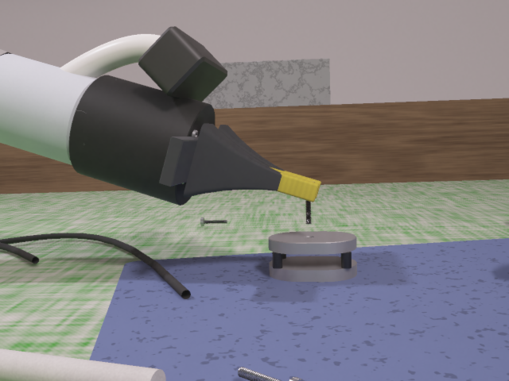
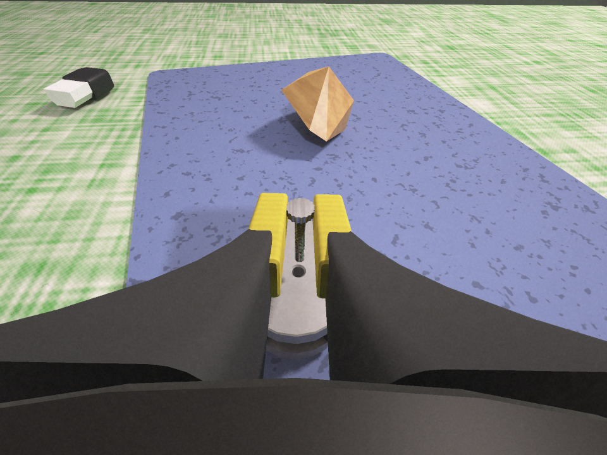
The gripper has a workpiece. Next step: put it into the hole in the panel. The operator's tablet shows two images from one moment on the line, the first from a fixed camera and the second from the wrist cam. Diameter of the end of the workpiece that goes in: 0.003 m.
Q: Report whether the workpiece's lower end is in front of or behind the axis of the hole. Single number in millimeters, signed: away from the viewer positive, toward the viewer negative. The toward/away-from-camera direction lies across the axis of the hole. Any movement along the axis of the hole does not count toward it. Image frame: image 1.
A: -0.4
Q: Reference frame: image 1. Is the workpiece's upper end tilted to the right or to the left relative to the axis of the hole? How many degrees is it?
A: 0 degrees
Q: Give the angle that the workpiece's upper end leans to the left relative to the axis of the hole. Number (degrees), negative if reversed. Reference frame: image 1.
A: 0
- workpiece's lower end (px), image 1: (308, 224)
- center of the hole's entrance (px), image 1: (309, 236)
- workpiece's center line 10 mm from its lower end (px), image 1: (308, 204)
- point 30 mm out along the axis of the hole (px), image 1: (307, 178)
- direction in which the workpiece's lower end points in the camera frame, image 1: [0.03, 1.00, 0.08]
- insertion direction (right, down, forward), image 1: [0.03, 1.00, 0.09]
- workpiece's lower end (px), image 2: (299, 258)
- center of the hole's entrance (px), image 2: (298, 270)
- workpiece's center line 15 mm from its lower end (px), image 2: (300, 225)
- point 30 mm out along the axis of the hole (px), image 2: (299, 202)
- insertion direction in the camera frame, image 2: [-0.03, 0.67, 0.74]
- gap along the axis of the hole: 6.7 mm
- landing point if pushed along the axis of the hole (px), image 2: (299, 270)
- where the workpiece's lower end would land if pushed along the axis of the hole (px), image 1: (309, 236)
